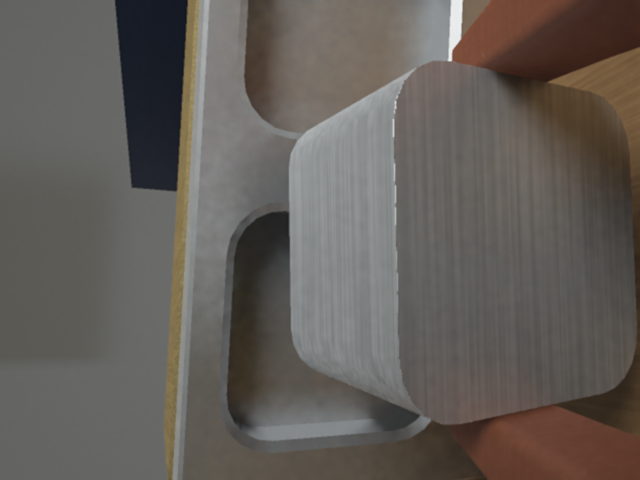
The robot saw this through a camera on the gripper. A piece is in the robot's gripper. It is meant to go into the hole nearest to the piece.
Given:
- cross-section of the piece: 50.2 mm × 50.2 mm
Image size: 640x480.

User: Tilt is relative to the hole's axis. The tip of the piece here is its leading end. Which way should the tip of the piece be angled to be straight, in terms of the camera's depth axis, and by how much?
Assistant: Away from the camera, 7°

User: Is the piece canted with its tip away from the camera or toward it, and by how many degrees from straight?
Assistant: Tip toward the camera, 7°

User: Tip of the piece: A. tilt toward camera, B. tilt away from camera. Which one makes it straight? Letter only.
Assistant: B

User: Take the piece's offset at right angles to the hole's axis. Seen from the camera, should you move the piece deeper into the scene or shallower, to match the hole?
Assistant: Shallower

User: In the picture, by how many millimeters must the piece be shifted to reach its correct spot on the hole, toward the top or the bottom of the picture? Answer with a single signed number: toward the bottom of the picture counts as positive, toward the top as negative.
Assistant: +19.9 mm

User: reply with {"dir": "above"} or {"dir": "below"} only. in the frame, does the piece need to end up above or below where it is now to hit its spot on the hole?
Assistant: {"dir": "below"}

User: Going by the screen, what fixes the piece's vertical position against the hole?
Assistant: Bring it lower

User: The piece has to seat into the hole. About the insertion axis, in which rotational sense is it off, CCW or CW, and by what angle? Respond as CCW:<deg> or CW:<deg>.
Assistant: CCW:3

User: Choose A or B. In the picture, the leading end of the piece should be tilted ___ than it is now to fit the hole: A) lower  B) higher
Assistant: B

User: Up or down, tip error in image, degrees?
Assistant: Down 4°

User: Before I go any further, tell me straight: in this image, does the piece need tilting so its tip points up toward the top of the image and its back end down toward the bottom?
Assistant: Yes
